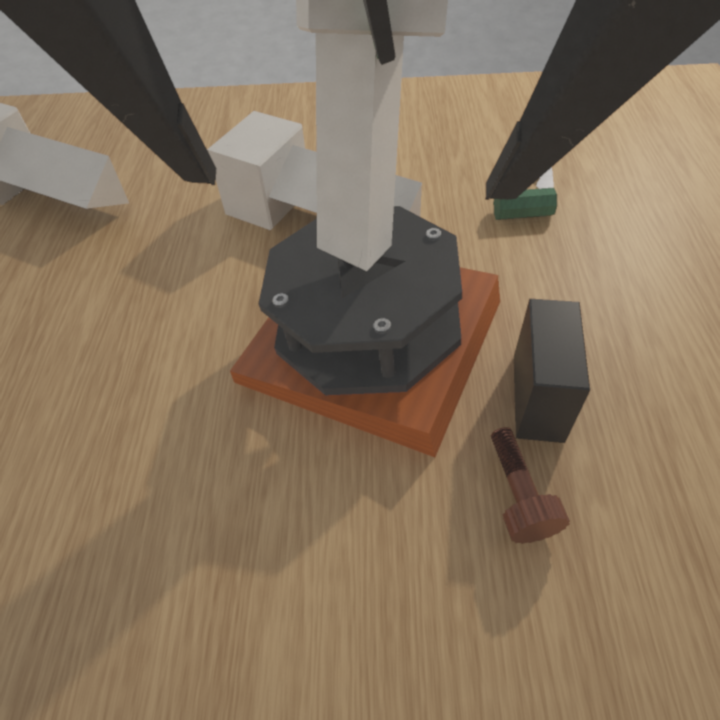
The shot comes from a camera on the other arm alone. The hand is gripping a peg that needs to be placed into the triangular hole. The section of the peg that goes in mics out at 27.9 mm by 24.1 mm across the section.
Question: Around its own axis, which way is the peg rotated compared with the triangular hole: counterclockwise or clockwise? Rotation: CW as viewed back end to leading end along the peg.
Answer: counterclockwise
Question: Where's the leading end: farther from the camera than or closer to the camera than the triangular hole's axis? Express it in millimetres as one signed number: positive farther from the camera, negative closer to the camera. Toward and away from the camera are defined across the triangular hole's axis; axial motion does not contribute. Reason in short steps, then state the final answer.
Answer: Leading end at (358, 254), triangular hole at (361, 268)
Gap along the axis ≈ 8.0 mm
Pushed straight in, it lands at (361, 270)
Its miss has a component of 2.7 px closer to the camera
Scale that way ≈ 1.8 px/mm
Offset = 2.7 / 1.8 = 1.5 mm
So: -1.5
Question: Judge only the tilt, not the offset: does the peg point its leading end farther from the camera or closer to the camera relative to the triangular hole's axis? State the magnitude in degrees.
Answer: 19° closer
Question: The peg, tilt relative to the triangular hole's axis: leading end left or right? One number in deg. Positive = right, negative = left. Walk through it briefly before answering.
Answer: Leading end at (358, 254)
50 mm back along its center line: (363, 102)
If it were straight, that would be at (337, 122)
The difference has a component of 29.9 px right
At about 3.3 px/mm, that's 29.9 / 3.3 = 9.1 mm
Its back end leans asin(9.1 / 50) = 10° that way, so its leading end points left
So: -10
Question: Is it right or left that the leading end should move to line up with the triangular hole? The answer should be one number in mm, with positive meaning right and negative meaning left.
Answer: 0.2
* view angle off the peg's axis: 70°
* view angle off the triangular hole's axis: 49°
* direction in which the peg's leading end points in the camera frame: [-0.03, 0.86, 0.51]
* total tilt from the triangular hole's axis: 22°
